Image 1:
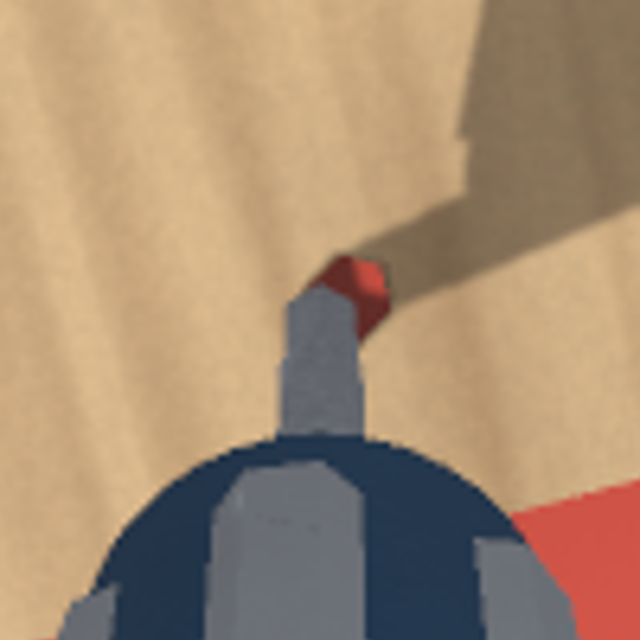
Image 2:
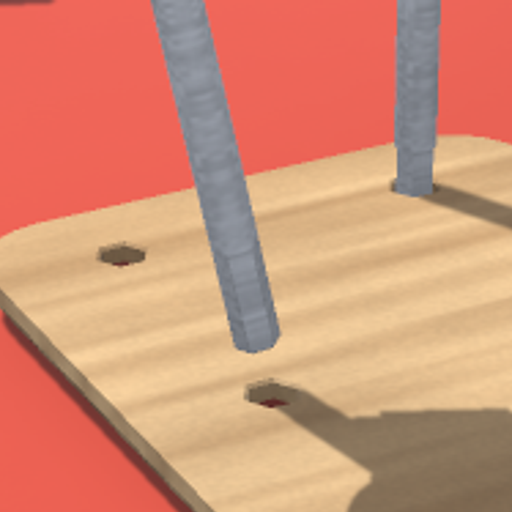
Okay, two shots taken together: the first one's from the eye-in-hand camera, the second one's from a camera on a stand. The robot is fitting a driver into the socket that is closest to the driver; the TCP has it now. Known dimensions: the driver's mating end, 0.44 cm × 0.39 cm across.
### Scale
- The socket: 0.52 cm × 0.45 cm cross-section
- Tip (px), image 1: [320, 322]
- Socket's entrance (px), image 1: [350, 300]
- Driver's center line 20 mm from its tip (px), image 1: [321, 435]
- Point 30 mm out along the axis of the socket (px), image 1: [405, 354]
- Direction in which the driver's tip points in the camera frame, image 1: [-0.01, -0.50, 0.87]
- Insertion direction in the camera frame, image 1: [-0.09, -0.33, 0.94]
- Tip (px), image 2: [258, 344]
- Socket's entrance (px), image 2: [272, 392]
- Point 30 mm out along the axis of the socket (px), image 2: [269, 81]
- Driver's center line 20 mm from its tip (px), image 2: [210, 140]
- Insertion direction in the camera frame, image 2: [0.03, 0.81, 0.59]
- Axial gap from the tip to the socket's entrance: 0.41 cm
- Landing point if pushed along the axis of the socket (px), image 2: [259, 383]
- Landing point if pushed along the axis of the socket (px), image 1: [315, 315]
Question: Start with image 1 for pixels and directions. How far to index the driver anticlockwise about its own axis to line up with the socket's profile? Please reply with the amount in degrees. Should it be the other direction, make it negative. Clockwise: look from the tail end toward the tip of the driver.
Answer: +14
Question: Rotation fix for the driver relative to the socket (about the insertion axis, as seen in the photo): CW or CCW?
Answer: CCW
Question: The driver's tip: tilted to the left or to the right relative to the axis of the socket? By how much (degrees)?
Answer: 4° right
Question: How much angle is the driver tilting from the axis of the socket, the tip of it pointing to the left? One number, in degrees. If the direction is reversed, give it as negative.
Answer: -4
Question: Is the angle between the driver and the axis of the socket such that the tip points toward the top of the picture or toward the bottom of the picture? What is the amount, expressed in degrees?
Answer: 11° up
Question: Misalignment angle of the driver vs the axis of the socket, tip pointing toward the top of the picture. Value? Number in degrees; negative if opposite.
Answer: +11
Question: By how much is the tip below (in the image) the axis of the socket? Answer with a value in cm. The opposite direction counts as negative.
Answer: +0.08
